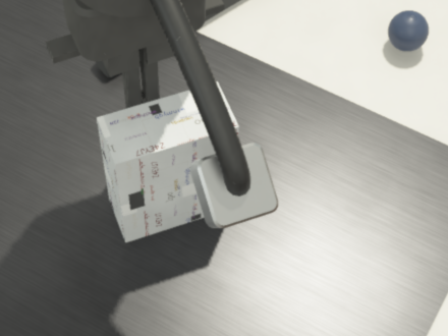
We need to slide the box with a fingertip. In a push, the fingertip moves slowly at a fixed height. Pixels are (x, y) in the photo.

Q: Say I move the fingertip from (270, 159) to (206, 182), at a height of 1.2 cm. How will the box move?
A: It slides along with almost no turn.
